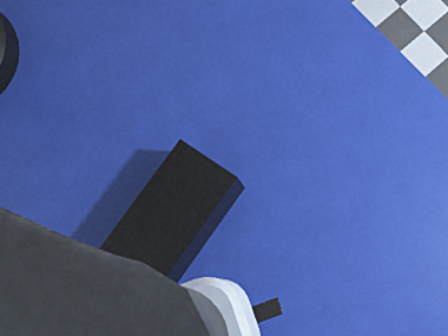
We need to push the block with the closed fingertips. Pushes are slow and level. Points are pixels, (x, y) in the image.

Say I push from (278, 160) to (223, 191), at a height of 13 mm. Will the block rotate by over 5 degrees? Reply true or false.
false
